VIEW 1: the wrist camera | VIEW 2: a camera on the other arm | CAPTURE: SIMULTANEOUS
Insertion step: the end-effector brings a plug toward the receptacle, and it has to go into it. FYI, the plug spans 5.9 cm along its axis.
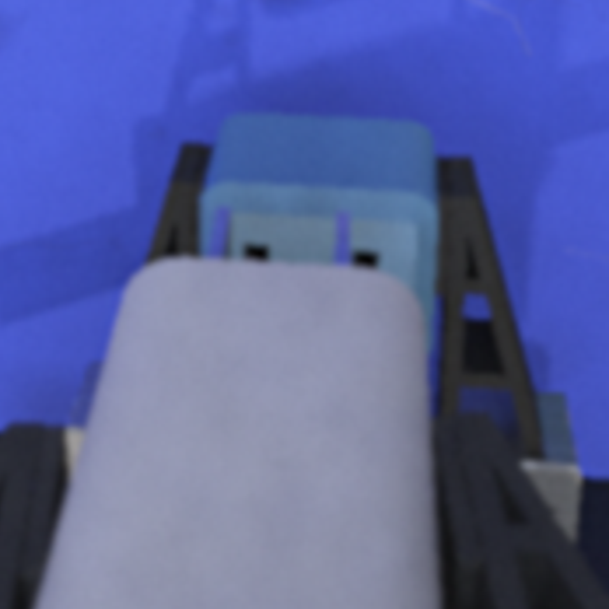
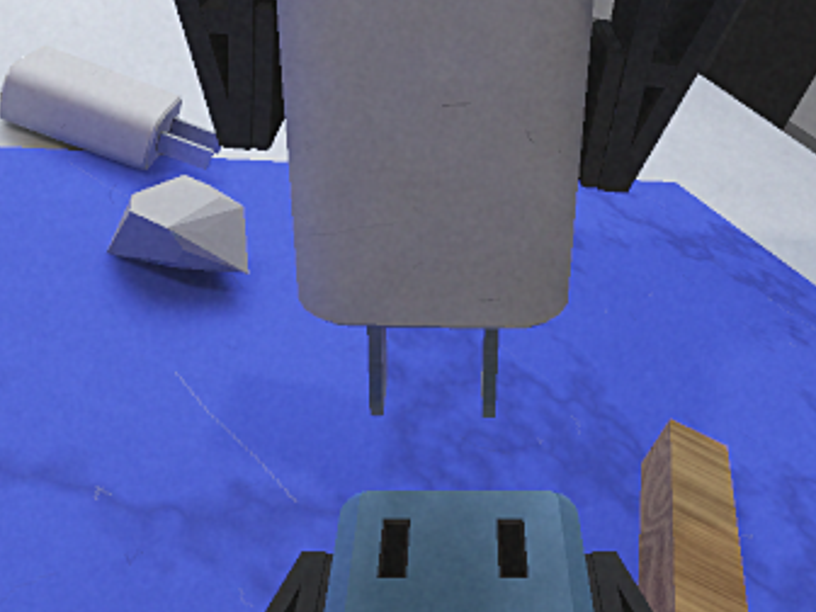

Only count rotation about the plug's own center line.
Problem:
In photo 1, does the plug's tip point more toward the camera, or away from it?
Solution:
Away
